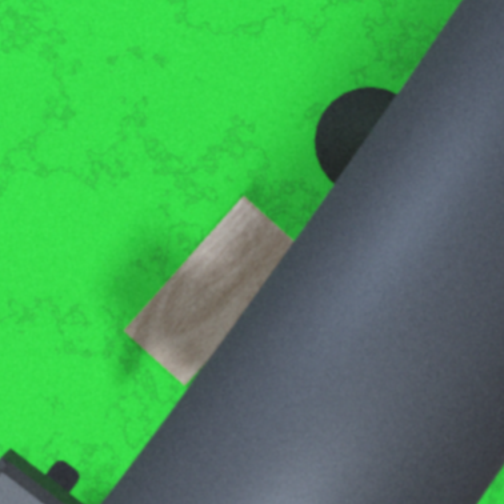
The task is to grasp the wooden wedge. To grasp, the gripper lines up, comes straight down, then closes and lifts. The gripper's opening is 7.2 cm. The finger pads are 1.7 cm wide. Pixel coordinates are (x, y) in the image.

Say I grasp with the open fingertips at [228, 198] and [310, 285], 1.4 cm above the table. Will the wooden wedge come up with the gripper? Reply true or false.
true
